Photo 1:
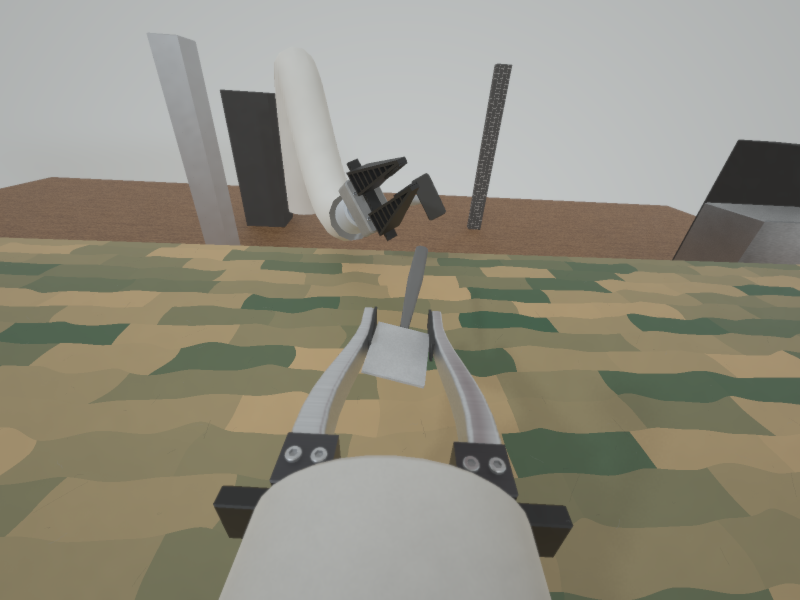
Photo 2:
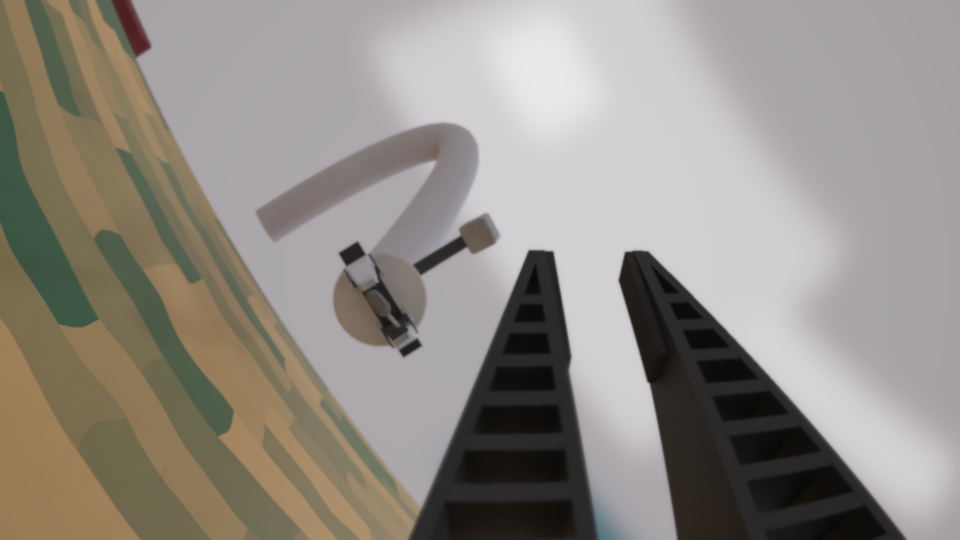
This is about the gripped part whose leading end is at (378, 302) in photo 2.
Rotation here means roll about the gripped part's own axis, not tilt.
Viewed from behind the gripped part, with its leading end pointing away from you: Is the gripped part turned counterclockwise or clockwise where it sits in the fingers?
clockwise
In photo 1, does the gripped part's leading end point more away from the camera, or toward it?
away
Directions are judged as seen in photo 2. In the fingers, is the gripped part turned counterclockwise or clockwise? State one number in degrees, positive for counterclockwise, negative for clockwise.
9.2
